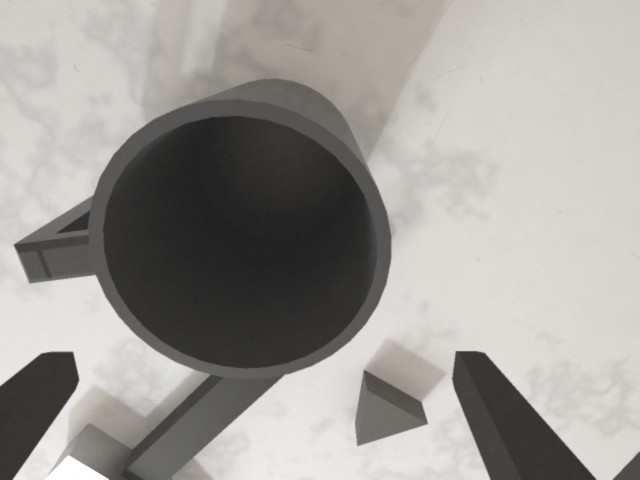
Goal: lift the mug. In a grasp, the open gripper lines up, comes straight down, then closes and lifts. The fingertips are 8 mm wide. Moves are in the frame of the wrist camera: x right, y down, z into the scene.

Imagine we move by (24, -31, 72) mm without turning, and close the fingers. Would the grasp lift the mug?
Yes
